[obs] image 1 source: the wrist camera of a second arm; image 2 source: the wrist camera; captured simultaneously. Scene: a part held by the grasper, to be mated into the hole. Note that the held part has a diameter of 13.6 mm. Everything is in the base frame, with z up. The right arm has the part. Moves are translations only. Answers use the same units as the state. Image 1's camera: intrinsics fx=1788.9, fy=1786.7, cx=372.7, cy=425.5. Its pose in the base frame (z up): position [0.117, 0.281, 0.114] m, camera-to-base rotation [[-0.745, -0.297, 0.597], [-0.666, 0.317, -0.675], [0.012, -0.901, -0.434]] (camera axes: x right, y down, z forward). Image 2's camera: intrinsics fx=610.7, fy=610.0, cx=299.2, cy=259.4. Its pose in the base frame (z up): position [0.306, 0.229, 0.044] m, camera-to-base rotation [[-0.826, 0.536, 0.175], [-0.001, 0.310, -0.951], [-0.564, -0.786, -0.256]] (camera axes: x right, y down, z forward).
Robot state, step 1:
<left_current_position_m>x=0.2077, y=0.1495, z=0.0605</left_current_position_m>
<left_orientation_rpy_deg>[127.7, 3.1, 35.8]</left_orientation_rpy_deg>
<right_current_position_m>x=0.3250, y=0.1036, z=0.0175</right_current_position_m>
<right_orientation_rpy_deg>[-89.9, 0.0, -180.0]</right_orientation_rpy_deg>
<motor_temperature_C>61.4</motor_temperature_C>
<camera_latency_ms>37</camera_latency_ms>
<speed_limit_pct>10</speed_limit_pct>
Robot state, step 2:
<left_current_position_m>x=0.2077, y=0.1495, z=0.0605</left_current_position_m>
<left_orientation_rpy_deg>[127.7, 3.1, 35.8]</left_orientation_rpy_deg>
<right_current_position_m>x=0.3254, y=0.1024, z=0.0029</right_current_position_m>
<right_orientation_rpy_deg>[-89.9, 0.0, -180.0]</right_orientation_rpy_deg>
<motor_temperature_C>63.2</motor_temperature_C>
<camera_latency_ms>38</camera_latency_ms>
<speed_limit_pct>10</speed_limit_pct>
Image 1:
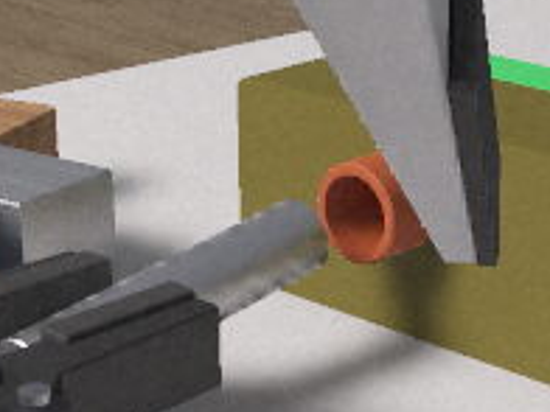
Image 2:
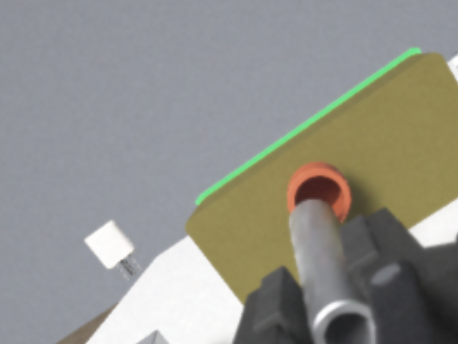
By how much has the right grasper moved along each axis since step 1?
x=0.0004, y=-0.0012, z=-0.0146
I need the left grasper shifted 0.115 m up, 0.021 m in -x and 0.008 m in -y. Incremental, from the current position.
x=-0.0210, y=-0.0080, z=0.1150
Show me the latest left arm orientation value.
[127.7, 3.1, 35.8]
